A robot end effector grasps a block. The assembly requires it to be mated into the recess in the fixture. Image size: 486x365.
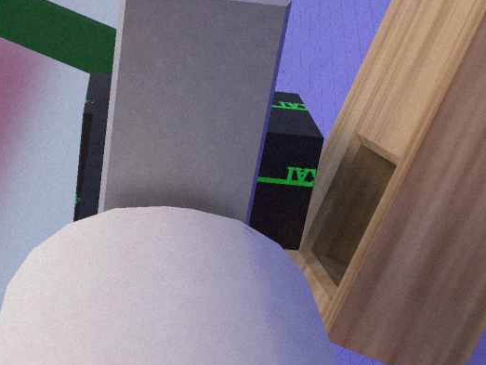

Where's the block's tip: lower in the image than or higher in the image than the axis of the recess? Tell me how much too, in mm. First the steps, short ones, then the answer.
Tip at (299, 169), recess at (344, 210)
Gap along the axis ≈ 11.8 mm
Pushed straight in, it lands at (343, 187)
Its miss has a component of 20.8 px up in the image
Scale that way ≈ 4.18 px/mm
Offset = 20.8 / 4.18 = 5.0 mm
=> higher, 5.0 mm
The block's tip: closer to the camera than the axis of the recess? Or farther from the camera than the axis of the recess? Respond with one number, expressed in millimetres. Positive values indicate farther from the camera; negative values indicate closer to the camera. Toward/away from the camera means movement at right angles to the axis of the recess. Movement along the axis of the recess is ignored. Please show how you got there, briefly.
Tip at (299, 169), recess at (344, 210)
Gap along the axis ≈ 11.8 mm
Pushed straight in, it lands at (343, 187)
Its miss has a component of 9.9 px farther from the camera
Scale that way ≈ 1.43 px/mm
Offset = 9.9 / 1.43 = 6.9 mm
=> 6.9
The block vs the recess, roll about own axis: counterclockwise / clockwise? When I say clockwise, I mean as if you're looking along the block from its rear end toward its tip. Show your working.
Across its tip, its midline runs from (287, 220) to (311, 114)
Matched to the recess, that would run from (290, 225) to (307, 110)
So it's rolled about 13° clockwise
=> clockwise
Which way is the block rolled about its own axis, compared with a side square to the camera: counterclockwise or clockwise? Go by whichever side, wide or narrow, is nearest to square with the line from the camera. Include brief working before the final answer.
Across its tip, its midline runs from (287, 220) to (311, 114)
Square to the camera, that would run from (293, 227) to (304, 110)
So it's rolled about 24° clockwise
=> clockwise
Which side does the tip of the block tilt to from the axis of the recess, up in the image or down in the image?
up
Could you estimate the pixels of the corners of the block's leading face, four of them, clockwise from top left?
(299, 93), (324, 137), (299, 250), (278, 194)
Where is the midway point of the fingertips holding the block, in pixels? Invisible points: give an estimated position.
(134, 131)
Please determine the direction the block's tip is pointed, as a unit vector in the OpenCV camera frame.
[0.99, 0.10, 0.04]
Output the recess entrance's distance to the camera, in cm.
18.6 cm
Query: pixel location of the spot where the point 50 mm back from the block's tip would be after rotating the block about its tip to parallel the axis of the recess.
(108, 90)
